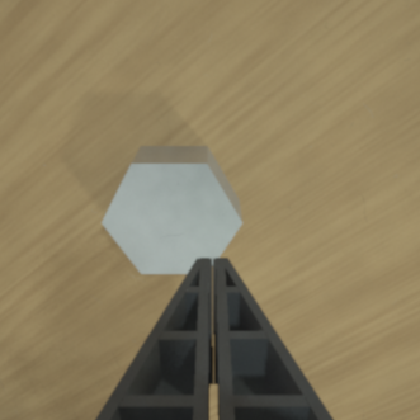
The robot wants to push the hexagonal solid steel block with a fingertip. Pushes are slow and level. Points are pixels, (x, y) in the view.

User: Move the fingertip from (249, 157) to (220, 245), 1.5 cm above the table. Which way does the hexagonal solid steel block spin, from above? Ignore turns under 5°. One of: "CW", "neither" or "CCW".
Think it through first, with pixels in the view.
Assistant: In the view, it goes mostly down.
The center of mass is at (174, 210).
The push's line passes right of the center of mass.
Pushing down, right of the center of mass, turns it clockwise.
Answer: CW
